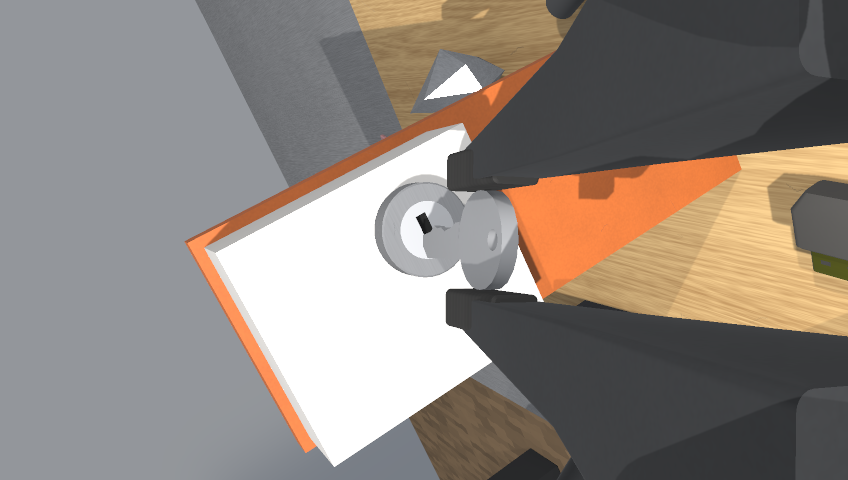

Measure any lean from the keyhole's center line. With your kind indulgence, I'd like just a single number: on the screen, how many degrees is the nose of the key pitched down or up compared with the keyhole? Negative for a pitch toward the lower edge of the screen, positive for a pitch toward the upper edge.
-2.4°

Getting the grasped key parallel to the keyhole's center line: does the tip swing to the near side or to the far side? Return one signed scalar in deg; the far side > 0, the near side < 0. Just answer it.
-1.5

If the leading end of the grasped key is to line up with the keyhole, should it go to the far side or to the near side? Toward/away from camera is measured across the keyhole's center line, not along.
far side

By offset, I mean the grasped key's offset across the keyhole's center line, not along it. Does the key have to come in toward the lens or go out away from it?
out

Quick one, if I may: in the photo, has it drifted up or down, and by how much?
Down, 2 mm

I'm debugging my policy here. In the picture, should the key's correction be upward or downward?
Upward

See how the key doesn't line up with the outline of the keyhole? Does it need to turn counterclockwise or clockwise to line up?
counterclockwise

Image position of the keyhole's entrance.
[427, 229]

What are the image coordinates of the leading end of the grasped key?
[427, 240]

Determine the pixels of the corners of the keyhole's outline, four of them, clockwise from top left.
[415, 217], [424, 212], [439, 242], [430, 247]

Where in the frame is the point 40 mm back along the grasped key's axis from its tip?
[509, 239]

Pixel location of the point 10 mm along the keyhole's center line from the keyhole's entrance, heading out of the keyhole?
[444, 231]

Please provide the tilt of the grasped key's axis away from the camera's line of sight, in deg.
21.5 degrees

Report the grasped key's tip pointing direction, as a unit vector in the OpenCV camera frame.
[-0.36, 0.00, 0.93]

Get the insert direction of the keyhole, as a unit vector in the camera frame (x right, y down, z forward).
[-0.38, -0.04, 0.92]

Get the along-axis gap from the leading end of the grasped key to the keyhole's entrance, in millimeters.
6 mm

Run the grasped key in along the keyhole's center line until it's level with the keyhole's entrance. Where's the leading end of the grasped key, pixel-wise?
[417, 239]
